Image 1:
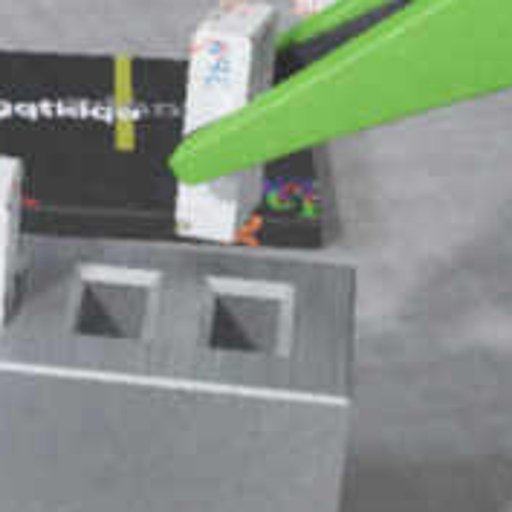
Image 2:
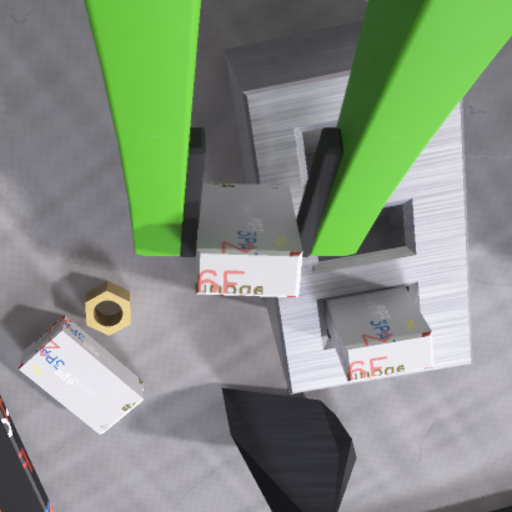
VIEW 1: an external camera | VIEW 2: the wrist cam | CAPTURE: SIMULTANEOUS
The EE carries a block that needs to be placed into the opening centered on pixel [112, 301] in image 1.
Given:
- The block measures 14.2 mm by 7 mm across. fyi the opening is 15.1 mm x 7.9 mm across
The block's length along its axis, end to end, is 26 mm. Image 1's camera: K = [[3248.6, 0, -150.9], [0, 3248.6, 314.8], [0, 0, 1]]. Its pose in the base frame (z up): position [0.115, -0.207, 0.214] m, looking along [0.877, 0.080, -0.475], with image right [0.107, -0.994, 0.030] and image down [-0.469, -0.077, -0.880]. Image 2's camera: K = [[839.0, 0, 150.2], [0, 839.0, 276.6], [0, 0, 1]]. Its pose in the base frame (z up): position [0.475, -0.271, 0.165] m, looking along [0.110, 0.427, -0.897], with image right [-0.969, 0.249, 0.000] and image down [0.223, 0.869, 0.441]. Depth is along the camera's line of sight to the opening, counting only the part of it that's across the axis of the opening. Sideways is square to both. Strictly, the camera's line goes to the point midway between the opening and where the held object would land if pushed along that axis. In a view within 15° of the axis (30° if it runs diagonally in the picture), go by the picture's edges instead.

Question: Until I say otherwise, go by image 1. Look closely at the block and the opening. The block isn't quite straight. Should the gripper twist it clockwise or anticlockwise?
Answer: anticlockwise
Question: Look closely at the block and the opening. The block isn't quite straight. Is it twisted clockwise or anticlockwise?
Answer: clockwise
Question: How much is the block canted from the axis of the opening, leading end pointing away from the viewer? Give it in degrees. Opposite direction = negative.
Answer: -4
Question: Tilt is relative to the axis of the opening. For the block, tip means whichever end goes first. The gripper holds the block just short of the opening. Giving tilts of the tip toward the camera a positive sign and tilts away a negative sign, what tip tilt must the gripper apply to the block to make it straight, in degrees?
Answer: -4°
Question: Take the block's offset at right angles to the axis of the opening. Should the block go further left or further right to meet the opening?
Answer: left
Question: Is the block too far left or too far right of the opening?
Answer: right
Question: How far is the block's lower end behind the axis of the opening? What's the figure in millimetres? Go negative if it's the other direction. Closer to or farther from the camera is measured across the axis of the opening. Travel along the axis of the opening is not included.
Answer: 18.4
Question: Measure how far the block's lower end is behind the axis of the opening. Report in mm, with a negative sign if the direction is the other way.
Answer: 18.4
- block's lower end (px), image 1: (217, 220)
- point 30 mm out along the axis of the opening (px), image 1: (130, 68)
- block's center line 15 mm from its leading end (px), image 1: (229, 104)
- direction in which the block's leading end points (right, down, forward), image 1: [-0.04, 0.91, 0.41]
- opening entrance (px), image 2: (361, 236)
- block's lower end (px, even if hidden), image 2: (243, 203)
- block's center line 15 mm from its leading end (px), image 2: (245, 241)
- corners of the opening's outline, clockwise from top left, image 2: (314, 223), (404, 207), (407, 249), (319, 265)
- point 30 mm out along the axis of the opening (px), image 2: (410, 323)
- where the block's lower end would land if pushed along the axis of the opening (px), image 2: (241, 197)
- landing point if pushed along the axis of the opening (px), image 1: (216, 239)
